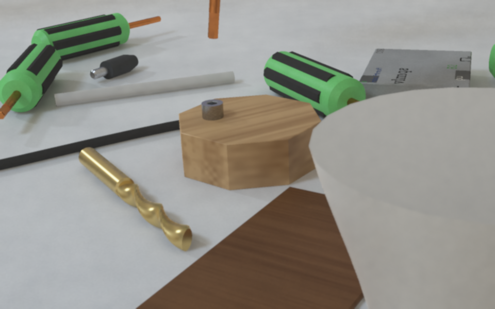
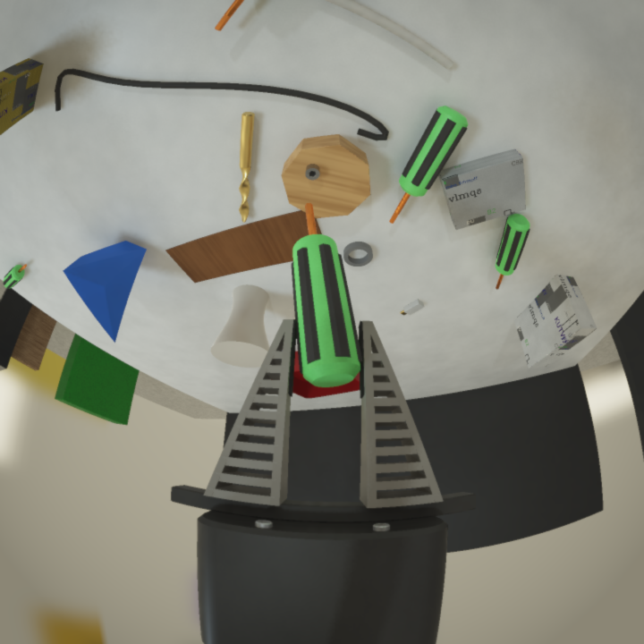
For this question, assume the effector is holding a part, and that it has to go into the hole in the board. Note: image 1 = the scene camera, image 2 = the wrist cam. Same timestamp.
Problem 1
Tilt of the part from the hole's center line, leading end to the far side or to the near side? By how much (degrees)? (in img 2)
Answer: 1.4° to the near side

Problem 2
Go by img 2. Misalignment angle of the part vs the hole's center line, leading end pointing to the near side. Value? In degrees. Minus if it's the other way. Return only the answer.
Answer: 1.4

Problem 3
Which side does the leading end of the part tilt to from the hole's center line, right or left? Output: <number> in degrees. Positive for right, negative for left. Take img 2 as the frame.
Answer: -7.2

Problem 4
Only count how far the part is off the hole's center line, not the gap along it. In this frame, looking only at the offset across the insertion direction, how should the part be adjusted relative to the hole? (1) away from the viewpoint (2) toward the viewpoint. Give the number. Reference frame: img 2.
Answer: 2

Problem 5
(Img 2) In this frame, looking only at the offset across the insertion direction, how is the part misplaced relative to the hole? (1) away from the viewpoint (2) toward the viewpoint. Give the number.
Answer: 1

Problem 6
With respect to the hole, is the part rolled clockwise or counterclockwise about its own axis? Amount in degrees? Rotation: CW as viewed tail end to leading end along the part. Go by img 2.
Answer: Can't tell exactly from this view: probably between 11.0° clockwise and 25.0° counterclockwise. A closer look or another angle would help.

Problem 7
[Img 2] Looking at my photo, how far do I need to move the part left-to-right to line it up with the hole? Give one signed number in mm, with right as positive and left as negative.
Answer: +0.9 mm

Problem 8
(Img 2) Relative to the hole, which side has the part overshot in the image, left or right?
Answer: Left

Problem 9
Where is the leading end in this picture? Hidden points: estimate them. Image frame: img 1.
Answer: (212, 38)

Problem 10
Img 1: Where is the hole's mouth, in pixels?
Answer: (212, 102)

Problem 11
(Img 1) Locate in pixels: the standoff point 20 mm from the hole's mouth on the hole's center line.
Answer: (209, 55)

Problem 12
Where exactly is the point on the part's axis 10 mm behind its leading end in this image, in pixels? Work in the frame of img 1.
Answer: (214, 12)

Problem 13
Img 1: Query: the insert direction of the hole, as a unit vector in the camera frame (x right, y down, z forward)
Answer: [0.04, 0.92, 0.38]

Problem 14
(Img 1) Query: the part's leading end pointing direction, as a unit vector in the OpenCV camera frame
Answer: [-0.07, 0.94, 0.33]

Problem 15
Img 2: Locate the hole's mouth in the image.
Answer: (312, 174)

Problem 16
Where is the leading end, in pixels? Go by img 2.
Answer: (308, 205)

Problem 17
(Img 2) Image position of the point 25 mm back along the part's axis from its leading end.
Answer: (312, 235)

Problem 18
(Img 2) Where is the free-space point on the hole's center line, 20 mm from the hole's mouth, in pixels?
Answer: (311, 191)

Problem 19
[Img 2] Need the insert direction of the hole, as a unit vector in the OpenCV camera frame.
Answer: [0.01, -0.86, 0.52]

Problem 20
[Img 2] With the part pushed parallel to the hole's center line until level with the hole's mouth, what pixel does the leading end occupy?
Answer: (310, 180)

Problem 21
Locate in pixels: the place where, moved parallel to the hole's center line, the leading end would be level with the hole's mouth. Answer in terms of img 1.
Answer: (216, 105)

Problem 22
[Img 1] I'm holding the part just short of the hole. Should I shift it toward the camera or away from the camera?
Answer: I should shift it away from the camera.

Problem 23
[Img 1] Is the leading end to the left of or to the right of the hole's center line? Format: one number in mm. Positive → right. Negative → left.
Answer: 1.9

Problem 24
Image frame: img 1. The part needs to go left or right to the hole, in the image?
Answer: Left
